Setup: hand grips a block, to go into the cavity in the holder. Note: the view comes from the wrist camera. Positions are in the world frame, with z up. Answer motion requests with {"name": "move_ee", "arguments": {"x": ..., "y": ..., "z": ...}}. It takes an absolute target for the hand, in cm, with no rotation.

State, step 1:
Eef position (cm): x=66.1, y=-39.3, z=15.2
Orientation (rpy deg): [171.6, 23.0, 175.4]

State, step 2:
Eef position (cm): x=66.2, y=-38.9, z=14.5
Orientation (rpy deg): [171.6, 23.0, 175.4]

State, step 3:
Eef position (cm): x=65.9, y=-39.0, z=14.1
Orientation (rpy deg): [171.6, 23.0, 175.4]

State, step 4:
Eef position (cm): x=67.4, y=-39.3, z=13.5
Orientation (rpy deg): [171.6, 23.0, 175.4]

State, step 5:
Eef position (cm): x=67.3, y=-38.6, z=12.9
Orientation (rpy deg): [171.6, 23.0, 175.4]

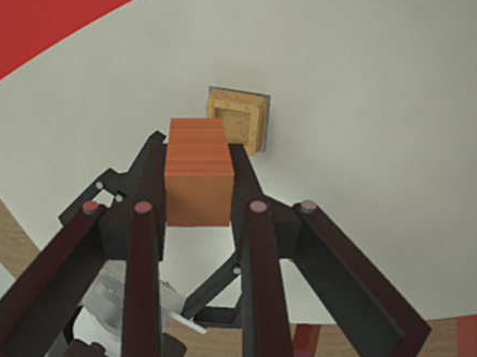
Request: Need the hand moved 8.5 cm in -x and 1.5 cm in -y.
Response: {"name": "move_ee", "arguments": {"x": 58.8, "y": -40.1, "z": 12.9}}
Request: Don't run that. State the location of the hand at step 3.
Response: x=65.9, y=-39.0, z=14.1
